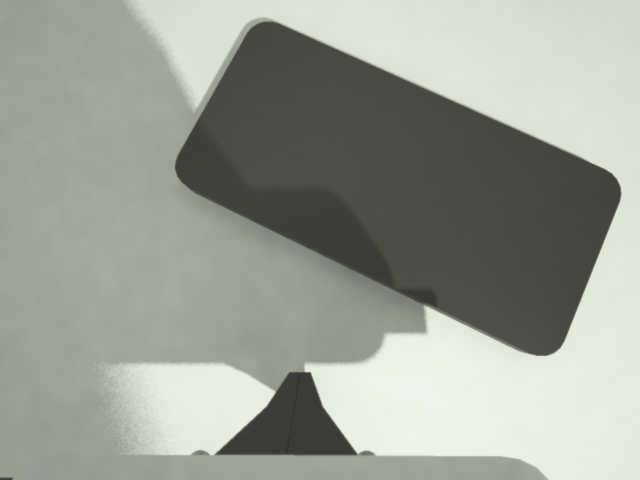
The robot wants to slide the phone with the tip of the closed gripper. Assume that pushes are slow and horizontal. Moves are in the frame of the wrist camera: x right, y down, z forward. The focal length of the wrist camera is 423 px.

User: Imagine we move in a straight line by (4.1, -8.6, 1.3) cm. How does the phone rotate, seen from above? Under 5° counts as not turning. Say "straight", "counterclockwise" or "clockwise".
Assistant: straight
